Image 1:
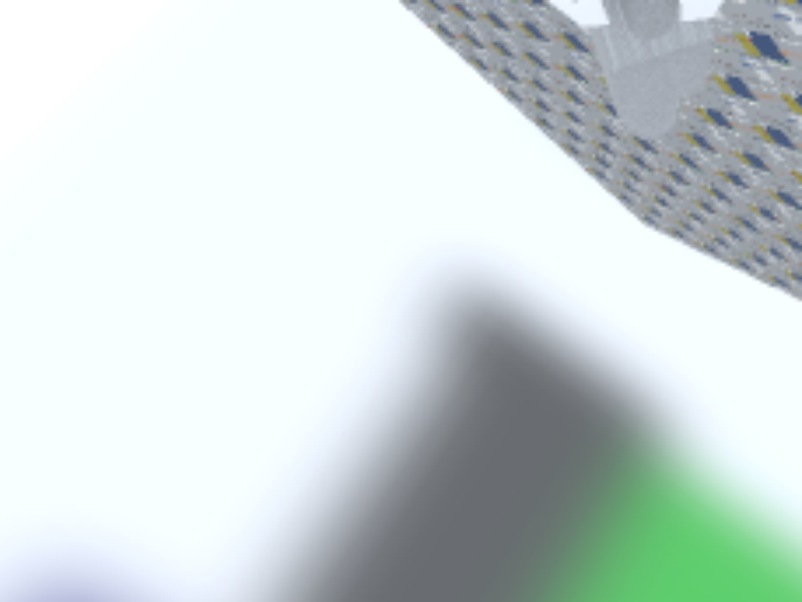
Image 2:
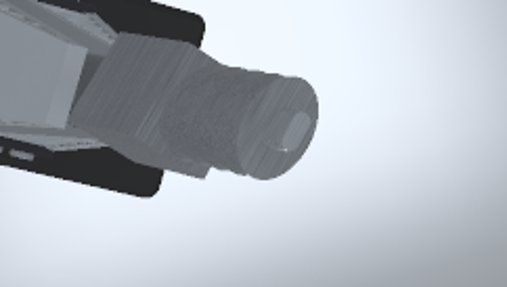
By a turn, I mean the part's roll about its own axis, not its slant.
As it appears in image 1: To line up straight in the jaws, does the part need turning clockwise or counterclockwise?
clockwise
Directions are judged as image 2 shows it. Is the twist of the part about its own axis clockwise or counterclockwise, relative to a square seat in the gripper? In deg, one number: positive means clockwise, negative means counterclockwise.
+16.7
